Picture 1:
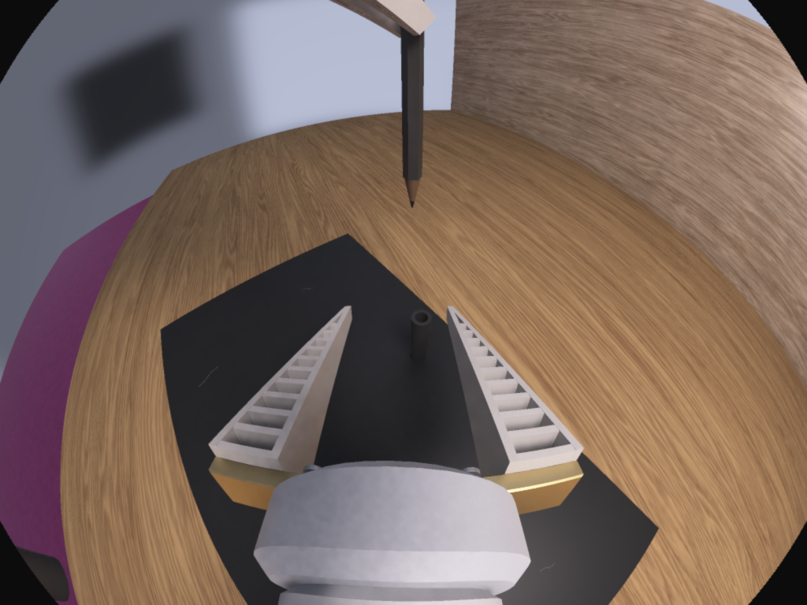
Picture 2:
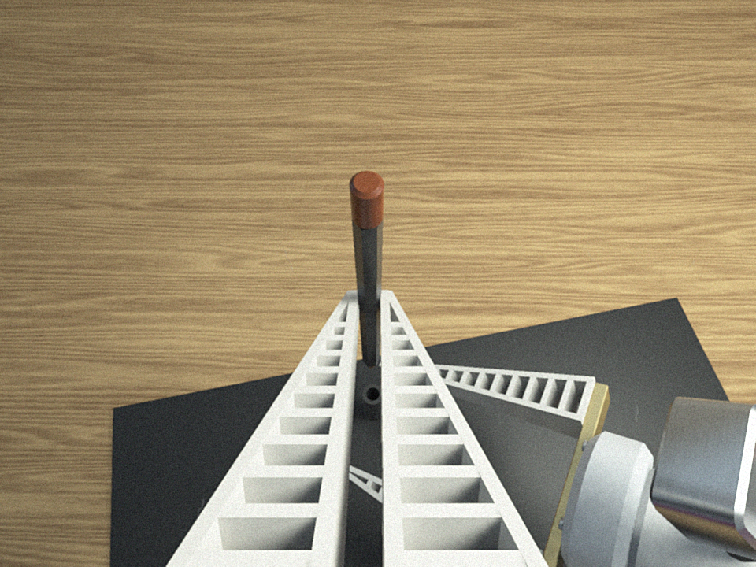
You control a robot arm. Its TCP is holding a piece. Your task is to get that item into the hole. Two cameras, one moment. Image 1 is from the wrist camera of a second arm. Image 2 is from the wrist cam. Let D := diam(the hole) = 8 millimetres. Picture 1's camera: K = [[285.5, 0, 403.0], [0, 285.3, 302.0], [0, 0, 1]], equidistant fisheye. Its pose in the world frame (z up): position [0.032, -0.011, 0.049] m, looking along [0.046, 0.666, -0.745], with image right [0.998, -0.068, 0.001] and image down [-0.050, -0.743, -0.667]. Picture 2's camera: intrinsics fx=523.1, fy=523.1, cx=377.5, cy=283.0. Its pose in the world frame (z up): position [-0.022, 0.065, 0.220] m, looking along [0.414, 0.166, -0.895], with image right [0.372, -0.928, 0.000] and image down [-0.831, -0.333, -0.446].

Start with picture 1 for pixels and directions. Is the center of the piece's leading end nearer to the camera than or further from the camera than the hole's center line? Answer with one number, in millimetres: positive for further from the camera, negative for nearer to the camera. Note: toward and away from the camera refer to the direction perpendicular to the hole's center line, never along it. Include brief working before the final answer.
Picture 1: bottom at [412, 207], hole at [421, 317]
Picture 2: bottom at [371, 368], hole at [372, 394]
Let g be the gap along the axis, d the offset away from picture 1's camera, and s the offset to the right in picture 1
s ≈ -7.3 mm
In picture 1 it looks 45.1 mm out along the axis: 0.63 g + 0.78 d + 0.03 s = 45.1
In picture 2 it looks -0.3 mm across the axis (right is positive): -0.85 d + 0.53 s = -0.3
Solving: g = 77.1 mm, d = -4.2 mm
So: -4.2

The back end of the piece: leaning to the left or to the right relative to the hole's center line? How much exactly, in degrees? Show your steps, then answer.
Bottom at [412, 207]
50 mm back along its center line: [412, 86]
If it were straight, that would be at [414, 86]
The difference has a component of 1.7 px to the left
At about 2.97 px/mm, that's 1.7 / 2.97 = 0.6 mm
Its back end leans asin(0.6 / 50) = 1° that way, so its bottom points to the right
So: 1° left

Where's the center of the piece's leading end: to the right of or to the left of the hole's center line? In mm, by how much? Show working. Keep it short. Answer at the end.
Bottom at [412, 207], hole at [421, 317]
Gap along the axis ≈ 77.0 mm
Pushed straight in, it lands at [409, 322]
Its miss has a component of 12.0 px to the left
Scale that way ≈ 1.65 px/mm
Offset = 12.0 / 1.65 = 7.3 mm
So: 7.3 mm left

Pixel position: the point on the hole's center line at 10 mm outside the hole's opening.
[422, 306]

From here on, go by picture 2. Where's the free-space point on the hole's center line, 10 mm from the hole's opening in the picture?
[372, 389]

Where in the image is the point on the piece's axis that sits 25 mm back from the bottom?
[370, 351]

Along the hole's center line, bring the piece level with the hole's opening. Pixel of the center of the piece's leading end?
[372, 408]

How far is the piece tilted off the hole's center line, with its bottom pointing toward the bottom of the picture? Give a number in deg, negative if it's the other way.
-1
